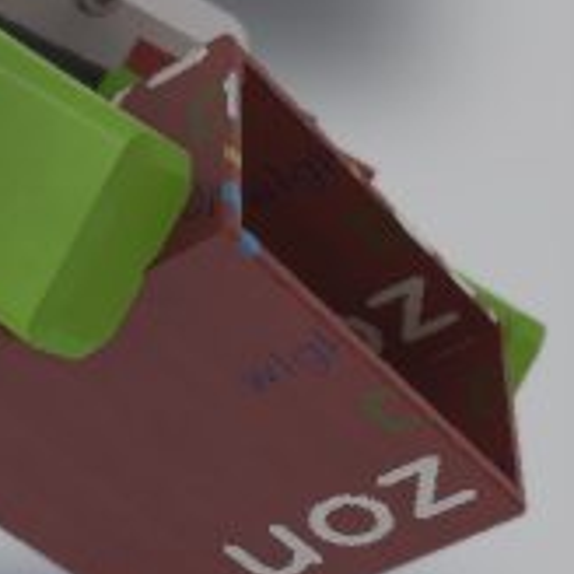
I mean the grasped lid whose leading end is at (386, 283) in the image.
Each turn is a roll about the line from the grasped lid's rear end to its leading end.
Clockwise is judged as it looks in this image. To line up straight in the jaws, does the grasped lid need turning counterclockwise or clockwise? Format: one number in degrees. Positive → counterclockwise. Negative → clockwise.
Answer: +19.6
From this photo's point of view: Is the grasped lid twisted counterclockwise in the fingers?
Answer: No
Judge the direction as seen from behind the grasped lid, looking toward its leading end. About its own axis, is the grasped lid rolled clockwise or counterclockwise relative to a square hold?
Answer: Counterclockwise
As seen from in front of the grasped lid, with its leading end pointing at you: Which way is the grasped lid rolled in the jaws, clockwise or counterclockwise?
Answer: Clockwise
